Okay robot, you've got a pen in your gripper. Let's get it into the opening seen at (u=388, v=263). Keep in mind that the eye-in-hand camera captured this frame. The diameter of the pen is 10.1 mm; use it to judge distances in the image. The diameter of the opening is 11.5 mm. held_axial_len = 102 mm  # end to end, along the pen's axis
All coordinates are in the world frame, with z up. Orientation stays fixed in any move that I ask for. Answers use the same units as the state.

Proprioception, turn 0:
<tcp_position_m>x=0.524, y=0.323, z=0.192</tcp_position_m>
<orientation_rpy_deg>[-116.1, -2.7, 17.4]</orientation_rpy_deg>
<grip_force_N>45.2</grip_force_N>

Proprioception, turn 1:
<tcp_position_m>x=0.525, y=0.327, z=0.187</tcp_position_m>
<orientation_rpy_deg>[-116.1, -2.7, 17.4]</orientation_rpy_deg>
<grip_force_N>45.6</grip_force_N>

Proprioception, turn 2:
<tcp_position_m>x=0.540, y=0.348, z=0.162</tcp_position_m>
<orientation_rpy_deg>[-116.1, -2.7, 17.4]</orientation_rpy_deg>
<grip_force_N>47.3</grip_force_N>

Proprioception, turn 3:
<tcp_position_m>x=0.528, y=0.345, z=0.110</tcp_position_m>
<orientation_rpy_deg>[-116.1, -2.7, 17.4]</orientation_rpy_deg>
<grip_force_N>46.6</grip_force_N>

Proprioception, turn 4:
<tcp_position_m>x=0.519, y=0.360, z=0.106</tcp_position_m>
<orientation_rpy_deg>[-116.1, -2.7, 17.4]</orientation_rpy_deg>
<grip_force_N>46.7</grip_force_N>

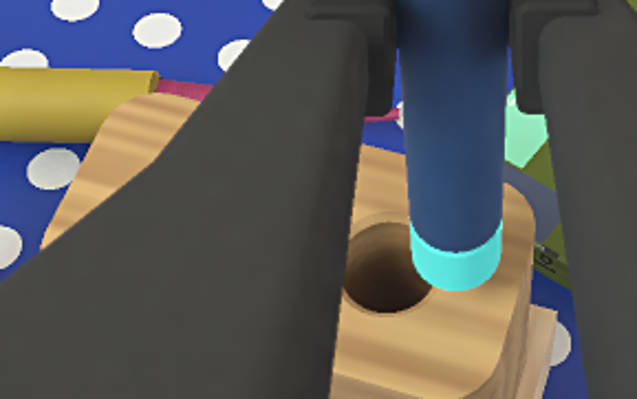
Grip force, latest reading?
46.7 N
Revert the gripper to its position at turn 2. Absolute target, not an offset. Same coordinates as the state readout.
x=0.540, y=0.348, z=0.162
